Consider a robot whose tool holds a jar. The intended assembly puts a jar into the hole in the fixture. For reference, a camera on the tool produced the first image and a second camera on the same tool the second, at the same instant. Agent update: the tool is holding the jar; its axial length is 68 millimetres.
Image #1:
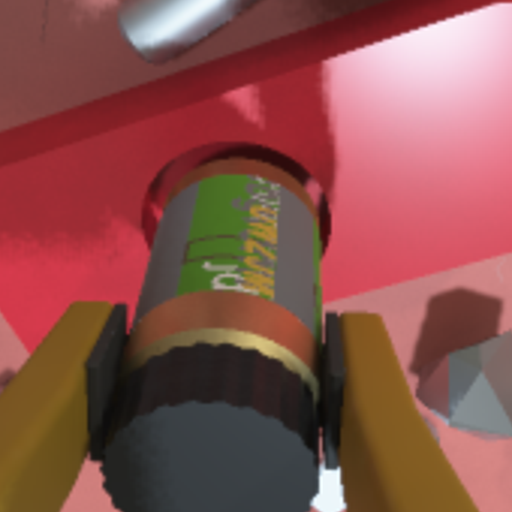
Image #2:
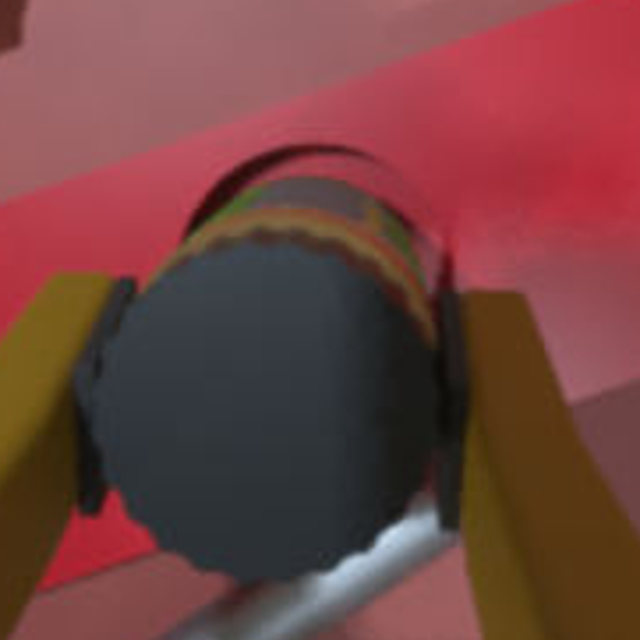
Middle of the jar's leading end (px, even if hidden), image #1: (241, 223)
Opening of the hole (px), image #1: (236, 226)
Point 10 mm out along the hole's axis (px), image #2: (311, 295)
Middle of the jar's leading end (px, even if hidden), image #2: (307, 289)
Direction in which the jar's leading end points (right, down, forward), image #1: [0.00, -0.55, 0.83]
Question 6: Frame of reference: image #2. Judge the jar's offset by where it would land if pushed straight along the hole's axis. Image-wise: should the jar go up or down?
Up
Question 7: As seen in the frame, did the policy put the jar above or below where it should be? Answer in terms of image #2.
Below
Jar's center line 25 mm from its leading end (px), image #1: (232, 295)
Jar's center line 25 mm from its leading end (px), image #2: (296, 322)
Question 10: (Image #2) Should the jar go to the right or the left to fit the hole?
It should go to the right.
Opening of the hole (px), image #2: (314, 283)
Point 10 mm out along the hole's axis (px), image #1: (233, 253)
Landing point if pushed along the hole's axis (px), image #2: (307, 289)
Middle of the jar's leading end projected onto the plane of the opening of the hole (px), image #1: (241, 222)
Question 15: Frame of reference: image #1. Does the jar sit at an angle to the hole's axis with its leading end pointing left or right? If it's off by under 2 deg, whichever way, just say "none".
none
